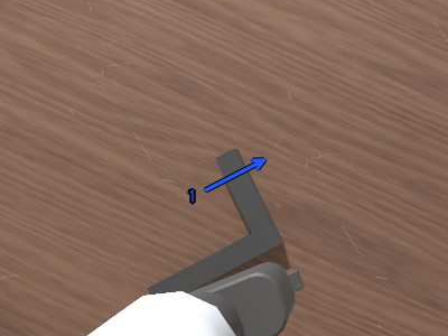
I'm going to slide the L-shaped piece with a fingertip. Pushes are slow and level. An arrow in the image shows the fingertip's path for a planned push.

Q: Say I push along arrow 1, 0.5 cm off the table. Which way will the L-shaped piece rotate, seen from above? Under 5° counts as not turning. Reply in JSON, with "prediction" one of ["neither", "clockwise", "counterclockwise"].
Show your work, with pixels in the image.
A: The push goes from [206, 189] to [263, 160].
In the image, it goes mostly right.
The center of mass is at [227, 235].
The push's line passes above the center of mass.
Pushing right, above the center of mass, turns it clockwise.
Answer: {"prediction": "clockwise"}
